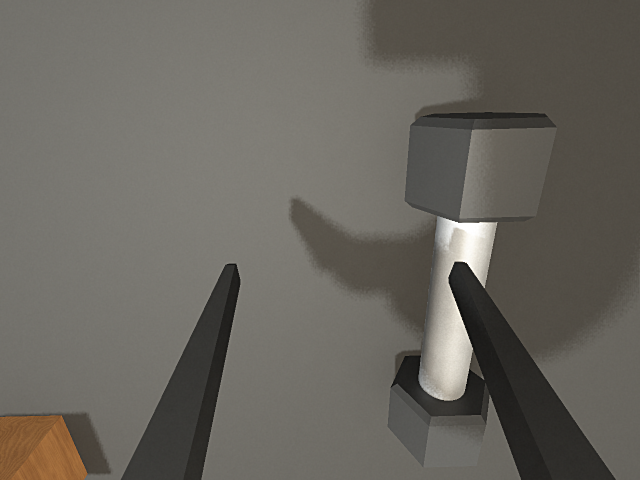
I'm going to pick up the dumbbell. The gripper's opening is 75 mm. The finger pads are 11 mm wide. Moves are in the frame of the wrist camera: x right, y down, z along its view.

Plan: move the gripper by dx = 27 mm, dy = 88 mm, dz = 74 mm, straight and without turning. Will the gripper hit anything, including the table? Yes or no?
Yes

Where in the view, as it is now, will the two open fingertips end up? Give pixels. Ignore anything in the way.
(316, 414) and (447, 412)

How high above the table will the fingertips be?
23 mm
